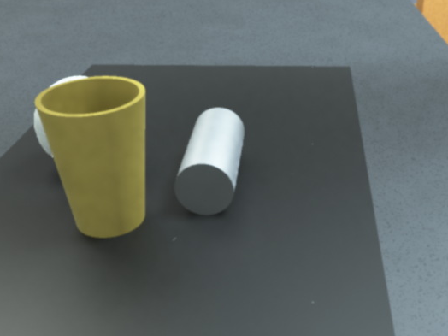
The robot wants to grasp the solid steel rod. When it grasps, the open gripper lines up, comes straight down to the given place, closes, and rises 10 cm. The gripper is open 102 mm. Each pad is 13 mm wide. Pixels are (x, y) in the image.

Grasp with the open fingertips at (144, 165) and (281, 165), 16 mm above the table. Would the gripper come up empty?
No
